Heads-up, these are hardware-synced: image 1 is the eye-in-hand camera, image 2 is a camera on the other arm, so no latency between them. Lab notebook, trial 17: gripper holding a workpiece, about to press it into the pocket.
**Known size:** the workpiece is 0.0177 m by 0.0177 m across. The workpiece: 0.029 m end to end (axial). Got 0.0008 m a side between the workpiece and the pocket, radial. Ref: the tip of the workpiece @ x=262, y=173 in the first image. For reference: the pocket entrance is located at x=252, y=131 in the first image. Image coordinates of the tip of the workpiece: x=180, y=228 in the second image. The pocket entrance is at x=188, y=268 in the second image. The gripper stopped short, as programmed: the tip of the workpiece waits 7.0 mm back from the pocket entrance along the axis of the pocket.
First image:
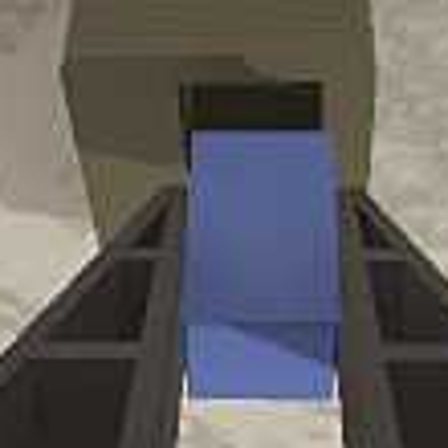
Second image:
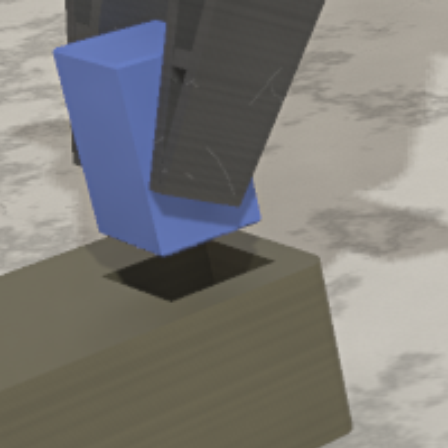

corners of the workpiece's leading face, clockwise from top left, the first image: x=197, y=131, x=328, y=132, x=322, y=211, x=201, y=211
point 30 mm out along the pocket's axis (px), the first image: x=249, y=321
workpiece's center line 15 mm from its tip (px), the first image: x=261, y=267
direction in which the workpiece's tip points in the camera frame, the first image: [0.01, -0.76, 0.65]
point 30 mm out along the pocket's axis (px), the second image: x=143, y=77
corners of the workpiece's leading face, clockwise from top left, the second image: x=104, y=234, x=197, y=202, x=257, y=222, x=163, y=256
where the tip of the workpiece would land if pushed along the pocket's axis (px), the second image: x=190, y=271
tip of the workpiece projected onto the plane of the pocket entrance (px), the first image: x=262, y=133

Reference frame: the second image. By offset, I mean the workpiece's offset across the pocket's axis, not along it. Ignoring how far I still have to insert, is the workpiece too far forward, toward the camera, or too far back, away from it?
It's too far forward.

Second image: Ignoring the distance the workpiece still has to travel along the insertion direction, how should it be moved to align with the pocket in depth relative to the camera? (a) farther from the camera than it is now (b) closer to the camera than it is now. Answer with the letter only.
a

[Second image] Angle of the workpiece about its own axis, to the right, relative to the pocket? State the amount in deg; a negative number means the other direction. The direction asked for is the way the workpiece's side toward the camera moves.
-2

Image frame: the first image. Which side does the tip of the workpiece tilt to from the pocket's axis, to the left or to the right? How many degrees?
0°
